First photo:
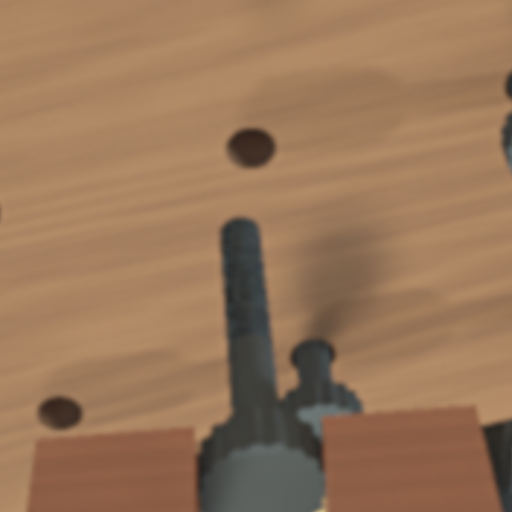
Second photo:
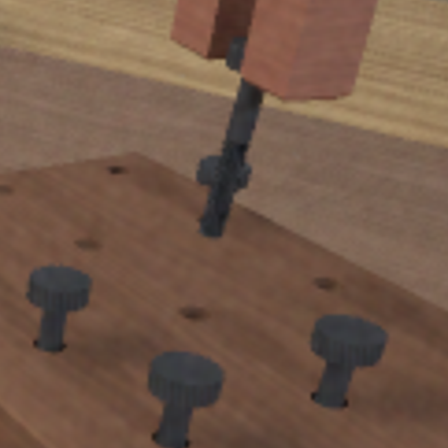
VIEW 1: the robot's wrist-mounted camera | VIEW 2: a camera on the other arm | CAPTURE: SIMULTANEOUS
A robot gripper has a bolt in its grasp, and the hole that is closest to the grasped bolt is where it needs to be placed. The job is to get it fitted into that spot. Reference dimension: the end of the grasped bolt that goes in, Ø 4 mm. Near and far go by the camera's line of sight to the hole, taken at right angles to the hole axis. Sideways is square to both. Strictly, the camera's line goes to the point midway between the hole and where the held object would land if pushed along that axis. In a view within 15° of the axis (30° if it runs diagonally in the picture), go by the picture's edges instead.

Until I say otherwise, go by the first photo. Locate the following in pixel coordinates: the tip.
(239,232)
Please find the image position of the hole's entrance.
(251,148)
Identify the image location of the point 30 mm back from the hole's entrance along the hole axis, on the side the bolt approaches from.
(263,357)
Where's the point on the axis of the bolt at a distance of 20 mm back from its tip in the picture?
(253,382)
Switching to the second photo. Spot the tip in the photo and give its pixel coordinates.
(210,233)
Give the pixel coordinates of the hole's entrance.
(195,313)
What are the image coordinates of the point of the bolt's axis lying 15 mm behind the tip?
(235,148)
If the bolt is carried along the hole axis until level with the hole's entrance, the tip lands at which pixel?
(193,308)
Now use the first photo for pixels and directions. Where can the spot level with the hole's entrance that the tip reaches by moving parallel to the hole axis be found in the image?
(235,145)
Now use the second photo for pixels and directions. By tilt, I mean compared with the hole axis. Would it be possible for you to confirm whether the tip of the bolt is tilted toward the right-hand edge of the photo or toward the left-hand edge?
It is tilted toward the left-hand edge.
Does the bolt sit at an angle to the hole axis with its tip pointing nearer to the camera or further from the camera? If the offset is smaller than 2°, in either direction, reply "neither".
neither
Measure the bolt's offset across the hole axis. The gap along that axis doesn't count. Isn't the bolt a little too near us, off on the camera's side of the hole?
No
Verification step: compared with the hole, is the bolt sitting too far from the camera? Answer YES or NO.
YES
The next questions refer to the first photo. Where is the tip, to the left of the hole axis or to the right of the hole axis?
Left
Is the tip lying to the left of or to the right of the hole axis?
Left
